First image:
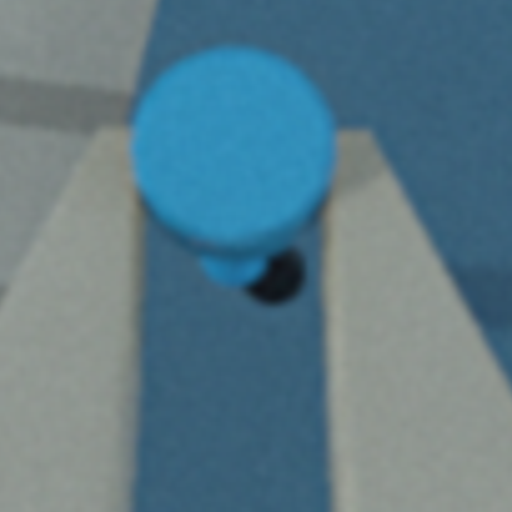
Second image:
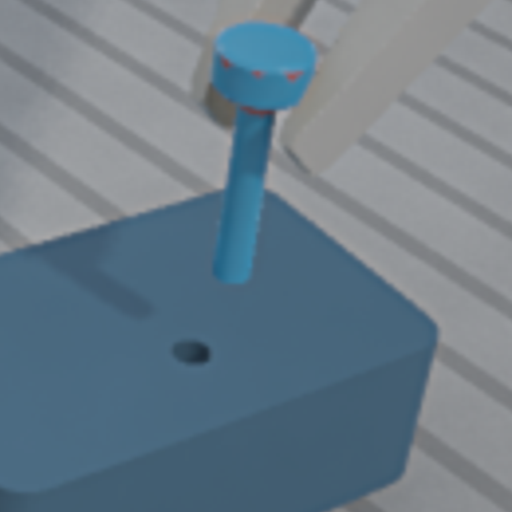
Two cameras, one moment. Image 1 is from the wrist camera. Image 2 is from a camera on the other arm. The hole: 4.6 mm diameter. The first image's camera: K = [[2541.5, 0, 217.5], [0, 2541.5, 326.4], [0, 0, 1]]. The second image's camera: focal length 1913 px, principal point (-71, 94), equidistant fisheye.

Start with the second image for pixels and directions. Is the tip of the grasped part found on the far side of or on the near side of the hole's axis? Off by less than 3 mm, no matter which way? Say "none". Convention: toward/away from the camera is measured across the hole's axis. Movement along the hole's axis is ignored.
none
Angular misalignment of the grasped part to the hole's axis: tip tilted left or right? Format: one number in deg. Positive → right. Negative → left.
0
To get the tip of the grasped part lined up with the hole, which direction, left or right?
left
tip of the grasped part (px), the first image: (233, 253)
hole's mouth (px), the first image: (272, 271)
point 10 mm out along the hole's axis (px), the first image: (275, 241)
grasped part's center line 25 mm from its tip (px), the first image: (234, 157)
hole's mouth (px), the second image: (191, 352)
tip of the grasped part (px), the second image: (230, 273)
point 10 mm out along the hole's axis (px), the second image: (203, 279)
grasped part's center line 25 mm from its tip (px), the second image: (263, 69)
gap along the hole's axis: 11.7 mm
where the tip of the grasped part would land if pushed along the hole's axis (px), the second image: (216, 359)
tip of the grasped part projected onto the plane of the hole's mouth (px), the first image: (233, 288)
